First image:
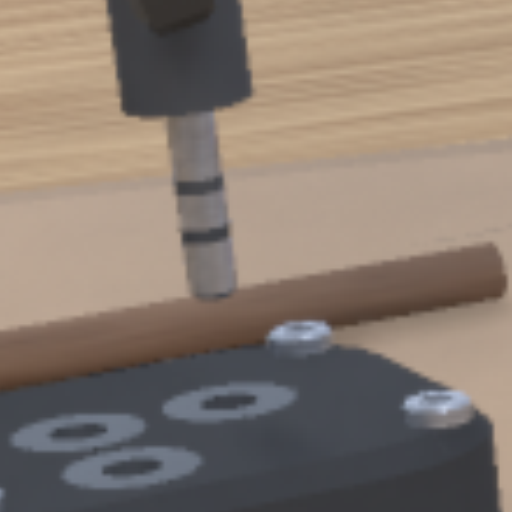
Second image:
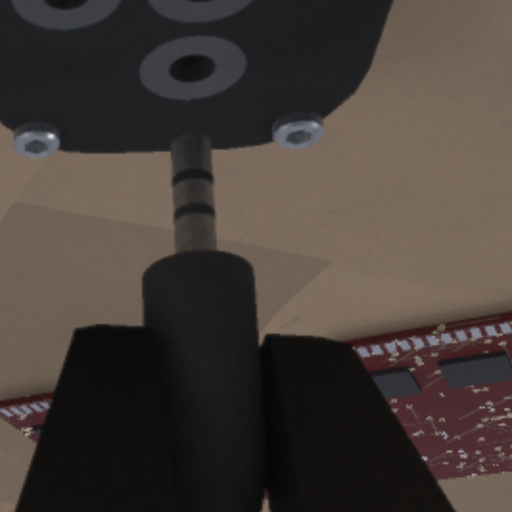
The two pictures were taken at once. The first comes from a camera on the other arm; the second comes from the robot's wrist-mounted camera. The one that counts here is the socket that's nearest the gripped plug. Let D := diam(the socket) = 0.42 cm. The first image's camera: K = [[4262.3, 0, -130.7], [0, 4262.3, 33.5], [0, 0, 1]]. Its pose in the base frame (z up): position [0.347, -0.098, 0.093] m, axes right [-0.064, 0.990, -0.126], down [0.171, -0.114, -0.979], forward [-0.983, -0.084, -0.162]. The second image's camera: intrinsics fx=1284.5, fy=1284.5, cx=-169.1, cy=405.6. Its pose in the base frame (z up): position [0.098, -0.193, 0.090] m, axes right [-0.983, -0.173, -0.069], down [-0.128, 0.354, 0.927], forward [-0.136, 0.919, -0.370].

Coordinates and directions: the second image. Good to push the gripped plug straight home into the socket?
Yes. It's lined up and straight, so slide it straight in.
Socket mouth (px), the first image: [229, 402]
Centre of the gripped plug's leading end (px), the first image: [214, 296]
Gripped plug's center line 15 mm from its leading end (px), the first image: [185, 88]
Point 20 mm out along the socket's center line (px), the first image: [196, 126]
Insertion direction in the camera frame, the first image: [0.13, 0.98, 0.16]
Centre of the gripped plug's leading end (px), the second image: [190, 139]
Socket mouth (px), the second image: [192, 68]
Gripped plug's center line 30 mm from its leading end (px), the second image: [206, 452]
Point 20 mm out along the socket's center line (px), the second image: [200, 260]
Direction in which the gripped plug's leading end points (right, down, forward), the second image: [0.07, -0.92, 0.39]
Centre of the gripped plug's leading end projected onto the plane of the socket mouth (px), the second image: [187, 66]
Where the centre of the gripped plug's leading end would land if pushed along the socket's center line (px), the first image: [227, 404]
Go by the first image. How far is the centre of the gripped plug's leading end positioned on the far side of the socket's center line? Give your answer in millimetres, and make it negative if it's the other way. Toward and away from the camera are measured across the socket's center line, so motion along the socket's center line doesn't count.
-0.5
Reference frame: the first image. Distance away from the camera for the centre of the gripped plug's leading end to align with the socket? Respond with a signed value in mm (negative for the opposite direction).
0.5
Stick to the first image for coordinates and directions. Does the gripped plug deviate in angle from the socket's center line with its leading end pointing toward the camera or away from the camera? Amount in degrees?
0 degrees
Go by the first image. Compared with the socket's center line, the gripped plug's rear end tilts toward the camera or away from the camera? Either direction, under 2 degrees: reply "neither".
neither
